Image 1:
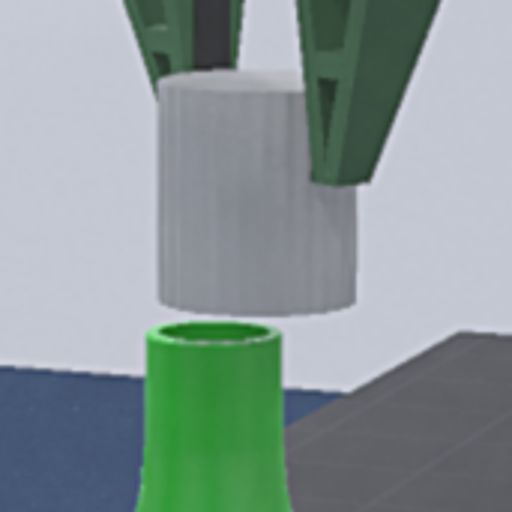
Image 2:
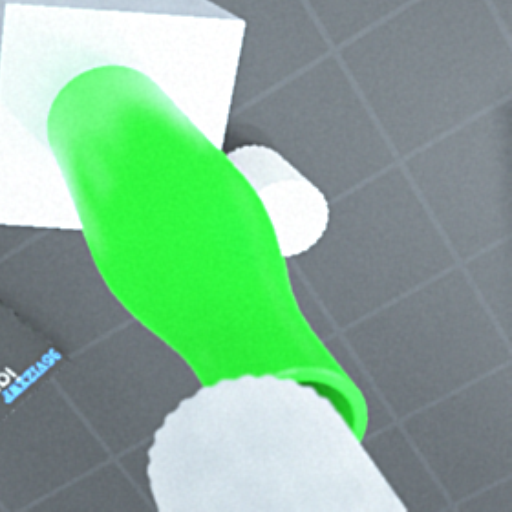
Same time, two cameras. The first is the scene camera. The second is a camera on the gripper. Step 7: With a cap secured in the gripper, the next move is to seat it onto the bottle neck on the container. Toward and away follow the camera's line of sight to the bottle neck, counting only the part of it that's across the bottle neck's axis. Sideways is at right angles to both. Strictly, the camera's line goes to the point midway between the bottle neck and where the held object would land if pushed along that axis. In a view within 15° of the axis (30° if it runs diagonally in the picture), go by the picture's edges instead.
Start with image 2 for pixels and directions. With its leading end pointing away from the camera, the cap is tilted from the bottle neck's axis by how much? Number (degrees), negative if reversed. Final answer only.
0
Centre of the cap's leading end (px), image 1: (256, 300)
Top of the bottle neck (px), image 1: (214, 331)
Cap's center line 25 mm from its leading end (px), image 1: (258, 95)
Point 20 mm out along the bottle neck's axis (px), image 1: (214, 171)
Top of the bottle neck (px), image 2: (299, 426)
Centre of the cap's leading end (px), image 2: (247, 459)
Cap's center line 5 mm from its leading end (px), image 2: (263, 492)
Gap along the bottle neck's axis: 5.2 mm
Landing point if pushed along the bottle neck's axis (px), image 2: (231, 429)
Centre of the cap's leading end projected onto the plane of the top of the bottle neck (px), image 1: (256, 342)
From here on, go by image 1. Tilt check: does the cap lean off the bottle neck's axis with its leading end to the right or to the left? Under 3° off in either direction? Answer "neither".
neither
